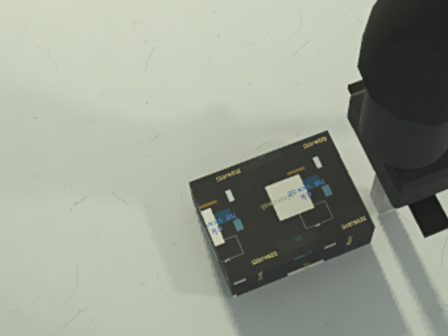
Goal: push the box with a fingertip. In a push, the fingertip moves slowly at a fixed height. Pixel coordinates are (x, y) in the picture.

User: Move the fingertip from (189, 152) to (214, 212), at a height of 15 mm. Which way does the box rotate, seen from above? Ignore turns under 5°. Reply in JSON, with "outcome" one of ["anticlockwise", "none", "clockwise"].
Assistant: {"outcome": "anticlockwise"}
